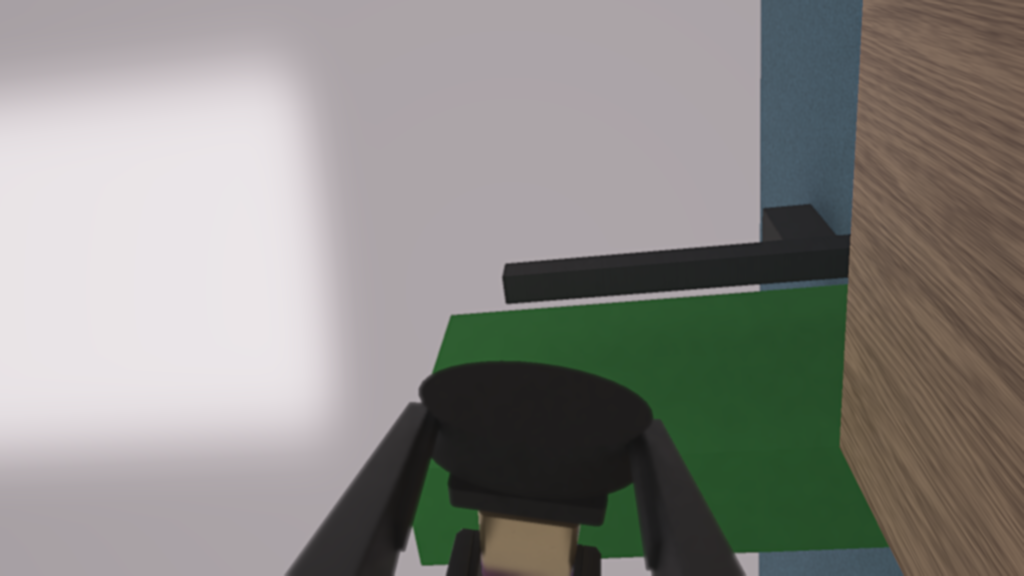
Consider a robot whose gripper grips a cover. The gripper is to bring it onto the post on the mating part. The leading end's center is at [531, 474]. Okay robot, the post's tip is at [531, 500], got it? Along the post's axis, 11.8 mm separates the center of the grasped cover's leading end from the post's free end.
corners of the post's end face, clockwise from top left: [484, 473], [584, 486], [580, 529], [476, 515]
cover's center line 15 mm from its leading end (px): [532, 440]
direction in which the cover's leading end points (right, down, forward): [0.00, 0.66, 0.75]
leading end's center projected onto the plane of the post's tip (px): [530, 498]
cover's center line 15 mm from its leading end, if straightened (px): [533, 440]
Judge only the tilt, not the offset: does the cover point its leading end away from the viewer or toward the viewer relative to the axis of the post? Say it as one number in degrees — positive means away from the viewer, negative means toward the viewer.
0
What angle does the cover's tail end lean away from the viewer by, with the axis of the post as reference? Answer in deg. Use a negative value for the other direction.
0
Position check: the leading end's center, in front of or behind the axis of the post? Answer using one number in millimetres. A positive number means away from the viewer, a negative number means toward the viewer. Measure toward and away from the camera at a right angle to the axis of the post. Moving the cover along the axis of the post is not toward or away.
0
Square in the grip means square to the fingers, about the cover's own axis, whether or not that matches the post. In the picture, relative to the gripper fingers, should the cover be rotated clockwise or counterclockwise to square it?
It should be rotated counterclockwise.
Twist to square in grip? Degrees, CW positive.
-4°
